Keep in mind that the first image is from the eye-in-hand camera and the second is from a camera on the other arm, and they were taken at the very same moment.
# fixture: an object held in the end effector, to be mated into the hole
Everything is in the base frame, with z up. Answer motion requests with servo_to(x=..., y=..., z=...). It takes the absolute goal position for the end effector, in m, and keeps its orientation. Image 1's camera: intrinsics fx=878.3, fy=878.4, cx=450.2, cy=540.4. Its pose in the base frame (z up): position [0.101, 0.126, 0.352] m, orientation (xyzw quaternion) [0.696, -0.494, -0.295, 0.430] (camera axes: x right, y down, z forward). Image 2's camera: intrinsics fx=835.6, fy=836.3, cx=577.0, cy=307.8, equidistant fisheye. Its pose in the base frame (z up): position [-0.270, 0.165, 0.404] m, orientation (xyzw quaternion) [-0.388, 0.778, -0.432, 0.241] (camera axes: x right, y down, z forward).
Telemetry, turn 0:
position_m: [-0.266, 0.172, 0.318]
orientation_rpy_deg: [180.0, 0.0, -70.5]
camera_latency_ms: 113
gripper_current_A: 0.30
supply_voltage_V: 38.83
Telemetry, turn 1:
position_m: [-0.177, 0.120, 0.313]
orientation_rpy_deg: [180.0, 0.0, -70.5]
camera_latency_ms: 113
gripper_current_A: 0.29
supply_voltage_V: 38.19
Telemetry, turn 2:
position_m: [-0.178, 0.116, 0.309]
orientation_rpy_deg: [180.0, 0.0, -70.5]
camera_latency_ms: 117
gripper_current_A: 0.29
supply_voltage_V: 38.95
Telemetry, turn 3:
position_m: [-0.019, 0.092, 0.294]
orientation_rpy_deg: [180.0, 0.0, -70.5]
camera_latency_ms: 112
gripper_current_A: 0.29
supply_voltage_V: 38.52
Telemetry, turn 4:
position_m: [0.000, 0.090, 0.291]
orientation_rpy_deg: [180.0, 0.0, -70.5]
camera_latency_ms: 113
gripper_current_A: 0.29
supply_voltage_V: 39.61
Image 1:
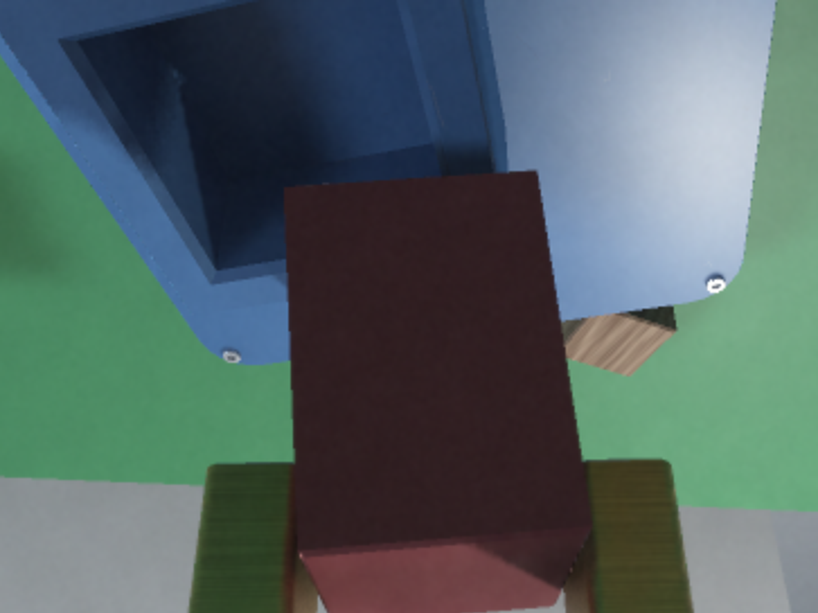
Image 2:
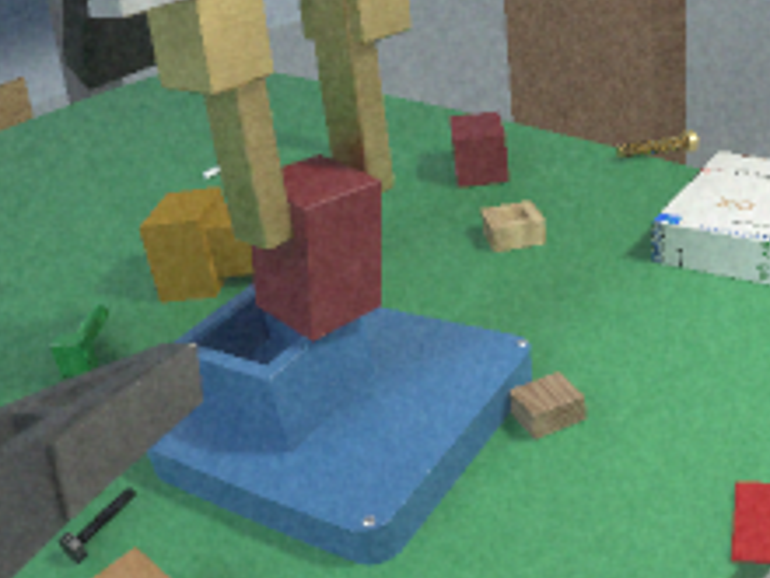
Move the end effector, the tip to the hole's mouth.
servo_to(x=0.009, y=0.111, z=0.287)
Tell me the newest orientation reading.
[180.0, 0.0, -70.5]
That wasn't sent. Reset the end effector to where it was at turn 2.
servo_to(x=-0.178, y=0.116, z=0.309)
